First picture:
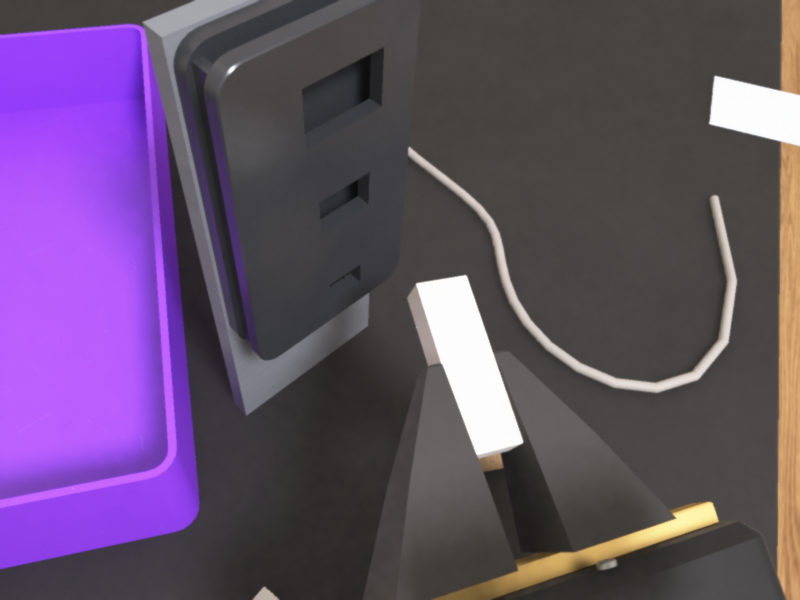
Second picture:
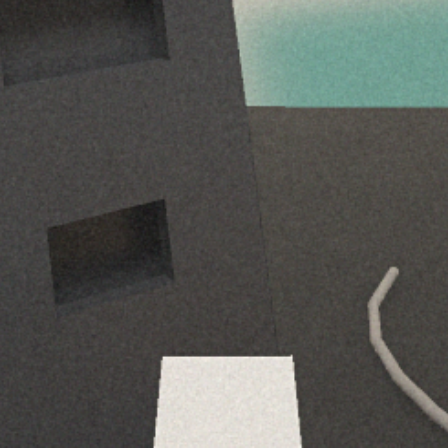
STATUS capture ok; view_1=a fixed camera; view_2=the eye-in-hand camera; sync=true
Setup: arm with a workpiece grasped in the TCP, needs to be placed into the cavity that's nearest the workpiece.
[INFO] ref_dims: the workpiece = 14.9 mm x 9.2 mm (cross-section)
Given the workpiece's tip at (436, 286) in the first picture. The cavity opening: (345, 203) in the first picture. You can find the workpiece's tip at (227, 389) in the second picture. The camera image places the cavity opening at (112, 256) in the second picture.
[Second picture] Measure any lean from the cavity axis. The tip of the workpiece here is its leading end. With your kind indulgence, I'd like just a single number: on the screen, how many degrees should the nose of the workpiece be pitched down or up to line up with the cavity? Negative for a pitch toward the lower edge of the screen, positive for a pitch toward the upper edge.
-20°
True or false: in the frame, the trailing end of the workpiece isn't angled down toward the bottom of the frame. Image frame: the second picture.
False
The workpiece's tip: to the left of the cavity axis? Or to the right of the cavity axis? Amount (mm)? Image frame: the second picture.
3 mm right
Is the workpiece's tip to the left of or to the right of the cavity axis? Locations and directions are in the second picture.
right
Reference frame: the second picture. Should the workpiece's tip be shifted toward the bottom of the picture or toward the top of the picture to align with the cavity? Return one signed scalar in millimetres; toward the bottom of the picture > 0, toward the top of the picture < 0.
-7
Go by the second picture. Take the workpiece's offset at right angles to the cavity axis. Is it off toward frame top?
No
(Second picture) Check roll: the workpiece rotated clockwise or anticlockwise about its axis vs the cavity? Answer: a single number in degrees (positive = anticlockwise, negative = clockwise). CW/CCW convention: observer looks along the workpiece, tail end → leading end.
-4
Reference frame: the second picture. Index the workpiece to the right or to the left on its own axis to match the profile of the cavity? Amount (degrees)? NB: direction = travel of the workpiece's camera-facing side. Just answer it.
4° left
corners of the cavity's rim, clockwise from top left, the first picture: (319, 202), (369, 172), (368, 204), (320, 234)
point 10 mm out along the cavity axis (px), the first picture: (368, 222)
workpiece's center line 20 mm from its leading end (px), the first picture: (458, 353)
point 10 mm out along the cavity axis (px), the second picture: (133, 274)
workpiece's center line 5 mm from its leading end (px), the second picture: (227, 423)
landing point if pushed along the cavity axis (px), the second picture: (133, 299)
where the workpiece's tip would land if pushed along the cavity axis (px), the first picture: (351, 216)
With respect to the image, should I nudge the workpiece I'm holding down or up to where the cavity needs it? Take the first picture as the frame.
up
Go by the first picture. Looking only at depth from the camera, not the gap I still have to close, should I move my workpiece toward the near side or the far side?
Toward the near side.
